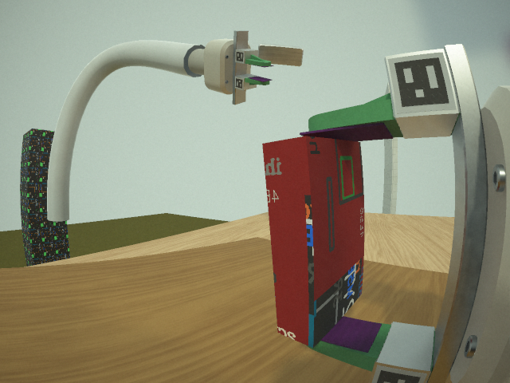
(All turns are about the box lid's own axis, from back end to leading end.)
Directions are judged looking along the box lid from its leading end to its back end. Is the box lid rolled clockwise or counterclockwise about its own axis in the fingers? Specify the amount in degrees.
clockwise, 8°
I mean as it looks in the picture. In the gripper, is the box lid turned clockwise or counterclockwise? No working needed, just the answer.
counterclockwise
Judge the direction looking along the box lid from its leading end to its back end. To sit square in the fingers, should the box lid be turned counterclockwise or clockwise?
counterclockwise
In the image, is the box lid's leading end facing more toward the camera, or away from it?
away
